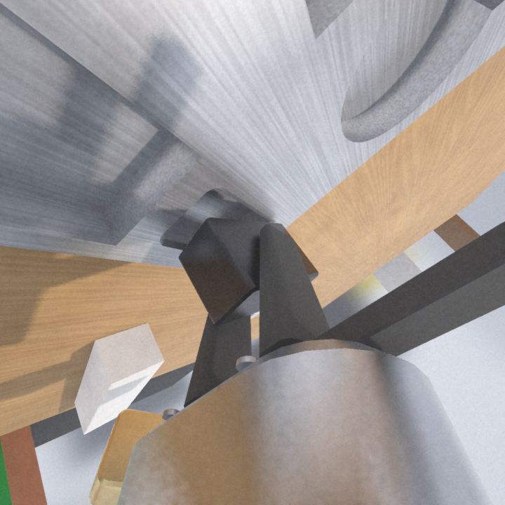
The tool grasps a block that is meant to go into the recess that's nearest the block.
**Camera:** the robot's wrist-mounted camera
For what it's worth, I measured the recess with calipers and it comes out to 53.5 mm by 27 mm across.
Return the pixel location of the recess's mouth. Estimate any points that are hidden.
(227, 231)
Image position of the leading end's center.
(235, 237)
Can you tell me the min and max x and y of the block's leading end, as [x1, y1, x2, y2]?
[178, 217, 280, 256]
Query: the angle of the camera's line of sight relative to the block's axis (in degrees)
64°
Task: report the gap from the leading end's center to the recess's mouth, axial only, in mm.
2.0 mm
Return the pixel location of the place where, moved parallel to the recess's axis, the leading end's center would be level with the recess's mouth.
(232, 234)
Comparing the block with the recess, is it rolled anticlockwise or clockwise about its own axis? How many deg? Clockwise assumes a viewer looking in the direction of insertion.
Anticlockwise, 16°
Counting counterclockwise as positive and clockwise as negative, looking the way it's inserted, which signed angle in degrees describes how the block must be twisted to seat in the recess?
-16°
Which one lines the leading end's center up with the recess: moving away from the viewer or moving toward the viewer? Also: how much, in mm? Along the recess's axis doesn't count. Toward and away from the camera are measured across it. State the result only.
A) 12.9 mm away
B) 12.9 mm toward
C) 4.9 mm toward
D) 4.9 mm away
C
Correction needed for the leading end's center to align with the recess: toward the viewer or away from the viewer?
Toward
